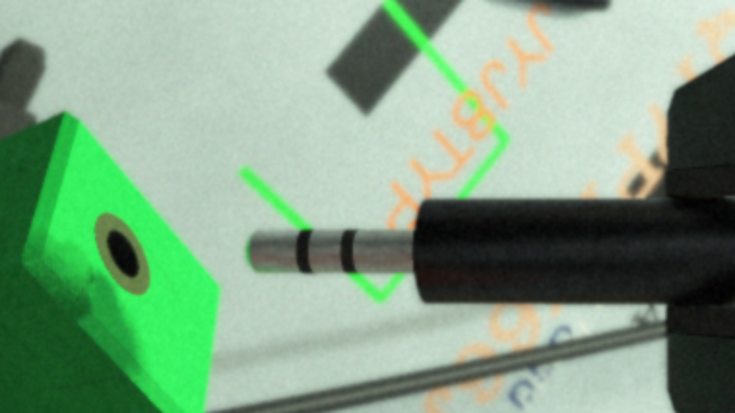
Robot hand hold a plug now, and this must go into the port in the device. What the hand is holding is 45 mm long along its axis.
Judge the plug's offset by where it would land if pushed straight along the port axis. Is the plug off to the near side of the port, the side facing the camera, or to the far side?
near
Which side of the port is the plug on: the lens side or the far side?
the lens side
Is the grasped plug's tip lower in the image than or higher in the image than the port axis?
Lower
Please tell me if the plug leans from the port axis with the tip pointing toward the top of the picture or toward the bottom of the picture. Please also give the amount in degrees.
22 deg up
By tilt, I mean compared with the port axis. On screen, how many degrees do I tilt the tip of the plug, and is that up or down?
22°, down
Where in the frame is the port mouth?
(122, 254)
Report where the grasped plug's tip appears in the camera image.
(251, 251)
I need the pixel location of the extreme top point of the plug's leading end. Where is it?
(250, 235)
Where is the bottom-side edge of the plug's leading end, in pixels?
(252, 266)
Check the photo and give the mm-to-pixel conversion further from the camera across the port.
5.7
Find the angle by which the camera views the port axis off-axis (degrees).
64
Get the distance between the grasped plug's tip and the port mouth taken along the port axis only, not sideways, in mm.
11.3
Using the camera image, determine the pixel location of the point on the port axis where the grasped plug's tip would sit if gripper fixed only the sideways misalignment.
(245, 200)
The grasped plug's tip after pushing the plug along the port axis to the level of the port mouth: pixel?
(126, 305)
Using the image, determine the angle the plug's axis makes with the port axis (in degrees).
23
